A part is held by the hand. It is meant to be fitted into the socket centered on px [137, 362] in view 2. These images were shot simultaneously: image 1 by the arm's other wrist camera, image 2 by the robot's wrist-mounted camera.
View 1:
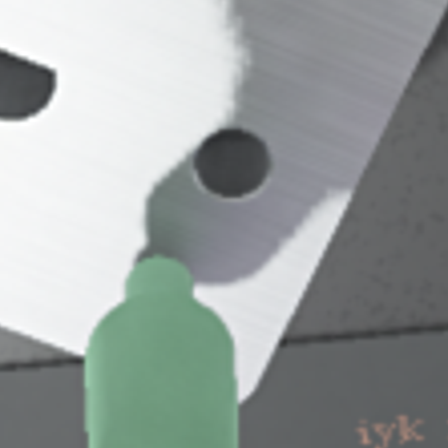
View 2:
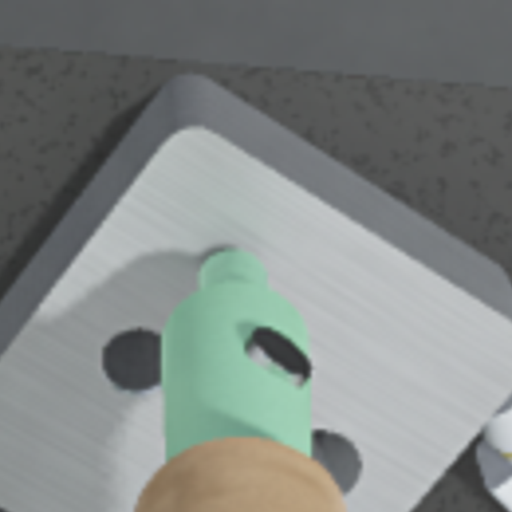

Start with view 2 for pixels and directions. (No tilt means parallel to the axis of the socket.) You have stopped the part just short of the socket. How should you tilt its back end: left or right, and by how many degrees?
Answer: Right, 2.4°
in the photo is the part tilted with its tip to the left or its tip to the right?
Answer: right
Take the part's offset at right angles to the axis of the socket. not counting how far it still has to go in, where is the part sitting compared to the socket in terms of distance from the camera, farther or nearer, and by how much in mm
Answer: nearer, 12.1 mm
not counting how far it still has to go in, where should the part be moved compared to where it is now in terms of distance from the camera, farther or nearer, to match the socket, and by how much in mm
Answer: farther, 12.1 mm
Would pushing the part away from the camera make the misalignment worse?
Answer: No
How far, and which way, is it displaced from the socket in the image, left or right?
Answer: 12.3 mm right
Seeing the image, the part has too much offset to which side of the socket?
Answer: The right
